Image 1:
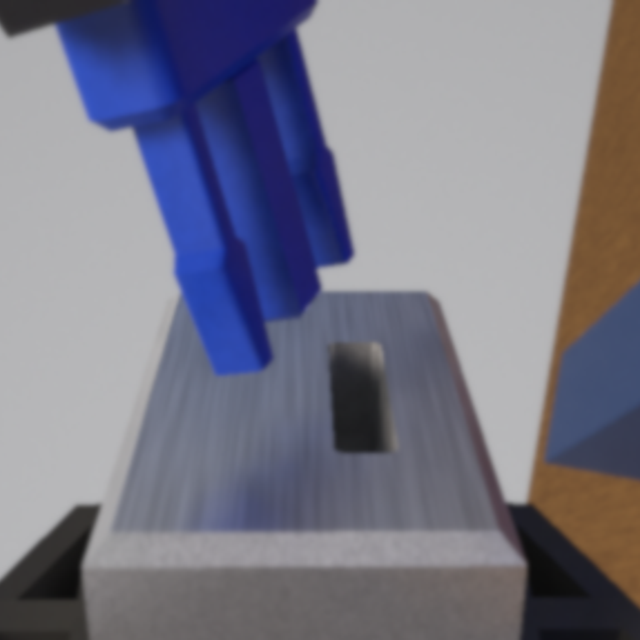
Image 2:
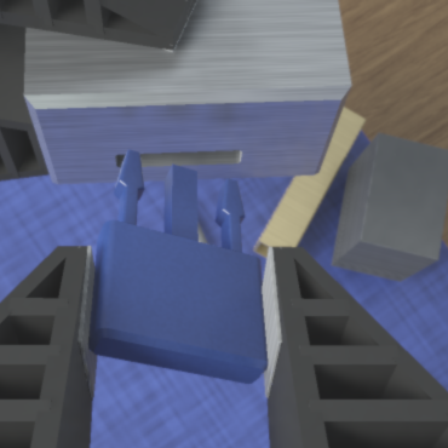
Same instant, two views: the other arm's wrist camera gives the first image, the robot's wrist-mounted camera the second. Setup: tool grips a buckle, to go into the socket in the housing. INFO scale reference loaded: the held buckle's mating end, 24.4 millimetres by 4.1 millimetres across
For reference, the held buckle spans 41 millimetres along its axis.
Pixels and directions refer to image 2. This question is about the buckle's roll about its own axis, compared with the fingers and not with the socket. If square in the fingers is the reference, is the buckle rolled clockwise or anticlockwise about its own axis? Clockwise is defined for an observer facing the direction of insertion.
clockwise
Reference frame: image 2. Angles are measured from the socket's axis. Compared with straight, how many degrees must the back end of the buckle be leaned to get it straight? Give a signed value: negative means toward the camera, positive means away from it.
+15°
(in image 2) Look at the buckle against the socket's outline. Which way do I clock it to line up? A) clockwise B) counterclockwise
B
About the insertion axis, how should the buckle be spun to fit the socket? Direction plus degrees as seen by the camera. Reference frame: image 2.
CCW 21°
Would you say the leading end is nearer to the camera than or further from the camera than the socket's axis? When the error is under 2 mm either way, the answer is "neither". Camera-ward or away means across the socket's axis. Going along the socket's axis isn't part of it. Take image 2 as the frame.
nearer
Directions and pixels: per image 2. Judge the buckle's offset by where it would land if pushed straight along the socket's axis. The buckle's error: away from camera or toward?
Toward the camera.
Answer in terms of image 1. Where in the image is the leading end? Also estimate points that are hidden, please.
[290, 310]
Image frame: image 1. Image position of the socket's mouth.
[359, 391]
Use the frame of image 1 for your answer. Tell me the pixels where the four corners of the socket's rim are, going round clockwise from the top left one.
[327, 342], [380, 342], [399, 452], [334, 453]
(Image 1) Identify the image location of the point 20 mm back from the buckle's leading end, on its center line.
[212, 44]
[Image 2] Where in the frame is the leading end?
[180, 173]
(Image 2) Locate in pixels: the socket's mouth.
[178, 159]
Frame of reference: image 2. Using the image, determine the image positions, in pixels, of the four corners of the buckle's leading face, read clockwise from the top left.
[128, 148], [238, 181], [229, 196], [121, 165]
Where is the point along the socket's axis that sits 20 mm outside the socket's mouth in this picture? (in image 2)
[184, 250]
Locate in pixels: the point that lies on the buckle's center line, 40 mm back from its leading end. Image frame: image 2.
[180, 354]
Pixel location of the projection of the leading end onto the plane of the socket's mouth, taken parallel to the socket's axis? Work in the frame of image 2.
[179, 142]
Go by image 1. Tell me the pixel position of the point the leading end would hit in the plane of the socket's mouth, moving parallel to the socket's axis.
[291, 391]
